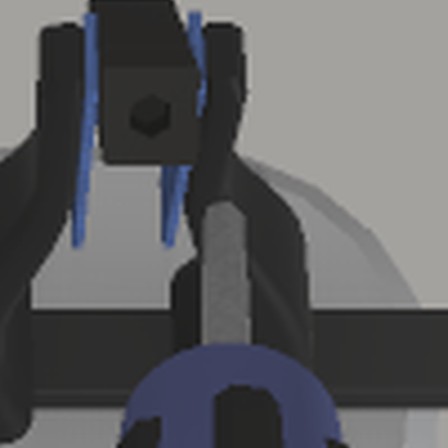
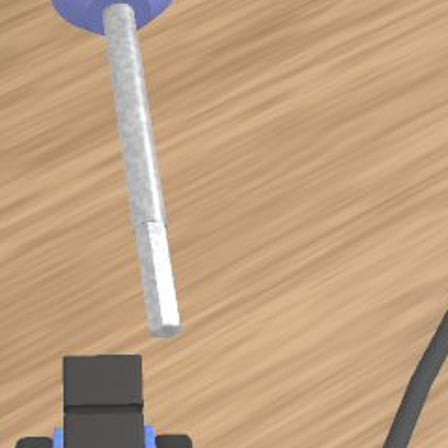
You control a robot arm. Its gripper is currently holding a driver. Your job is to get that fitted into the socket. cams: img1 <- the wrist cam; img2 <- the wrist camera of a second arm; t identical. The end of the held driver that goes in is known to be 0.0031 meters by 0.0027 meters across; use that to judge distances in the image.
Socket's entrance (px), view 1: (150, 116)
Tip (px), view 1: (222, 219)
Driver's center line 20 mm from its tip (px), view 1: (226, 326)
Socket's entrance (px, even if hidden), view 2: (102, 370)
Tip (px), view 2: (166, 332)
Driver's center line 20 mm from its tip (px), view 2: (136, 134)
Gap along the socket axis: 0.3 mm
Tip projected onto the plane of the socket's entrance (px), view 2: (166, 335)
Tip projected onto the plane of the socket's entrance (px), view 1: (222, 217)

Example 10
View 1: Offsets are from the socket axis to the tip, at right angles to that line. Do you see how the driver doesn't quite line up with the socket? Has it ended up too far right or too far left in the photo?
It's ended up too far right.

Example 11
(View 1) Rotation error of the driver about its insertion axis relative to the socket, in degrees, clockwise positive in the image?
+12

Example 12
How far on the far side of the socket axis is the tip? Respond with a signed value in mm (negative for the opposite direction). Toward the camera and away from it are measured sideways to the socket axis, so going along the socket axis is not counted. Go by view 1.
9.2

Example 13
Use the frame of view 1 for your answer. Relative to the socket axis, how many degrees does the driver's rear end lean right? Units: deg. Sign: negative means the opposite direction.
-6
